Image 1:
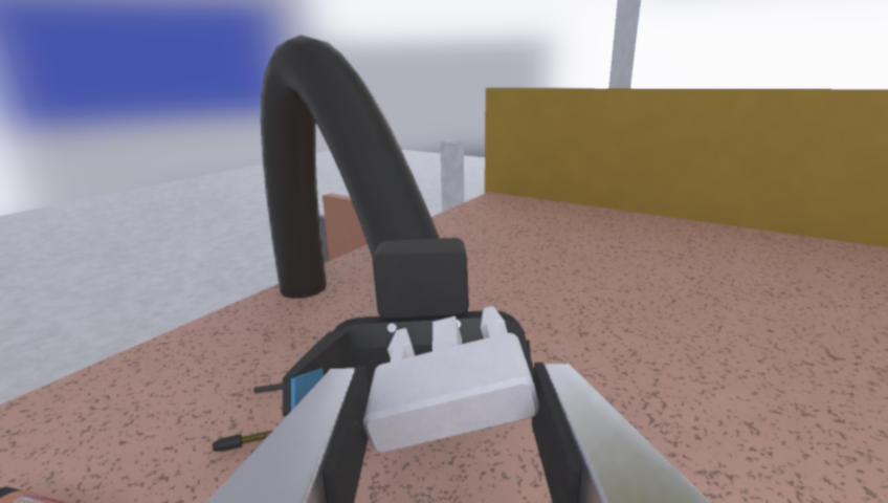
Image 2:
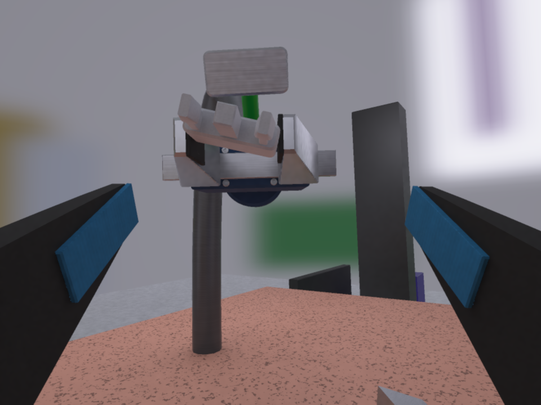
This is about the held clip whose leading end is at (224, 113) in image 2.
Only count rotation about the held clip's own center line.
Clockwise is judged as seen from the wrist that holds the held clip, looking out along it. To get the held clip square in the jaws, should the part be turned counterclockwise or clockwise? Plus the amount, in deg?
14 deg clockwise
